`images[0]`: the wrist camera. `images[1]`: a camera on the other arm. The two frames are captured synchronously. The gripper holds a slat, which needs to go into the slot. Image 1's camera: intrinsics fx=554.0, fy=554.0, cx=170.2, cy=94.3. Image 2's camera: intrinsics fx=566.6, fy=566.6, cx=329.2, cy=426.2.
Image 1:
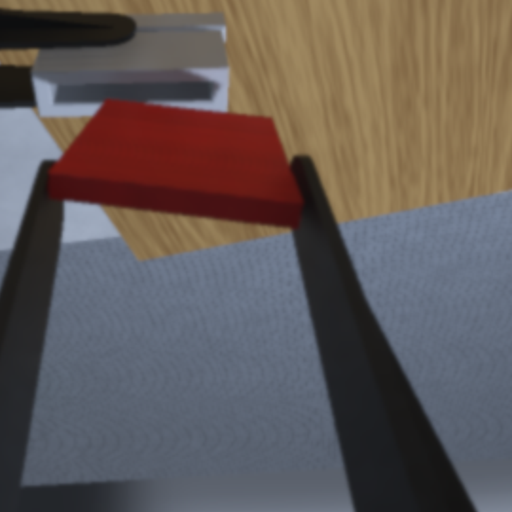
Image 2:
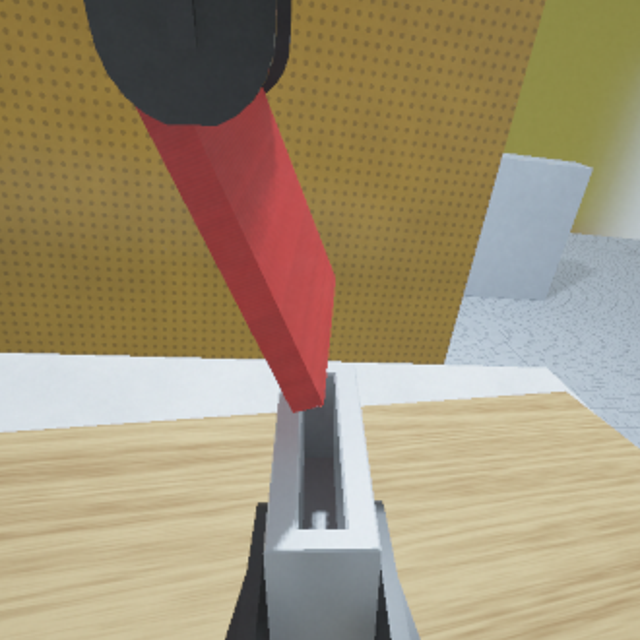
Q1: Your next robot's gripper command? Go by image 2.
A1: Swing the slat's rear end 21 degrees right and 5 degrees away from the camera, pivoting on its leading end. Twist it 6 degrees counterclockwise, as seen from its rear end. Move the slat 18 mm towards the camera. Then push it straight in.
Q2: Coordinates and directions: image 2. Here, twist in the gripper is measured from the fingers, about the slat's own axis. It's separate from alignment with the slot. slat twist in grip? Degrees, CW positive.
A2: +7°
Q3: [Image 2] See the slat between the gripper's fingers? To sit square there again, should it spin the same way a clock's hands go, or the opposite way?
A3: It should spin the opposite way to a clock's hands, by 7°.
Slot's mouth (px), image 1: (131, 93)
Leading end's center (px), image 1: (187, 116)
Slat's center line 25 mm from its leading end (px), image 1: (183, 141)
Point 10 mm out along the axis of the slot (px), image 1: (130, 111)
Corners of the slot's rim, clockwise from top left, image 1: (49, 85), (212, 82), (211, 101), (52, 104)
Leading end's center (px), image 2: (318, 335)
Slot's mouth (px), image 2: (319, 435)
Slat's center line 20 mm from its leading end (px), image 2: (282, 252)
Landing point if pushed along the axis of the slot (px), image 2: (318, 391)
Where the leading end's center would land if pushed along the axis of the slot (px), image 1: (186, 92)
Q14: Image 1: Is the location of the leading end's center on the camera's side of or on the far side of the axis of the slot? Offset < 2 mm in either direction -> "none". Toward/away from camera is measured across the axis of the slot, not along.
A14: none
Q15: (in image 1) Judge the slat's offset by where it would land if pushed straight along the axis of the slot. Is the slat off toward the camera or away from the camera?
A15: toward the camera
